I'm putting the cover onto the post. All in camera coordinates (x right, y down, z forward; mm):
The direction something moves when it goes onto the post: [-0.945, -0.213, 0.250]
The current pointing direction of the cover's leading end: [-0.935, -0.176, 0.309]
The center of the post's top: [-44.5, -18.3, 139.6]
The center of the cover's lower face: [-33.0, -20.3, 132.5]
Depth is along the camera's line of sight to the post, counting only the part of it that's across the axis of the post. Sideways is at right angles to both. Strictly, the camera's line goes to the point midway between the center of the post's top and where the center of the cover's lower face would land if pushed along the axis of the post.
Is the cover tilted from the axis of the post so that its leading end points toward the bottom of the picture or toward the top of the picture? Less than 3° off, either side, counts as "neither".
neither

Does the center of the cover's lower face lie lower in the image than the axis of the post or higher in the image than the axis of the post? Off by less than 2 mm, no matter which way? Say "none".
Higher

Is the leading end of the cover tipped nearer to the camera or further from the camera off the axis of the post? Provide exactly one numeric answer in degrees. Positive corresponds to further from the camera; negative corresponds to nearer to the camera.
+3

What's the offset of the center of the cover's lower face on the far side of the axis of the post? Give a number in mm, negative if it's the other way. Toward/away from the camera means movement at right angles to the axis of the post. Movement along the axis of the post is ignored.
-3.8
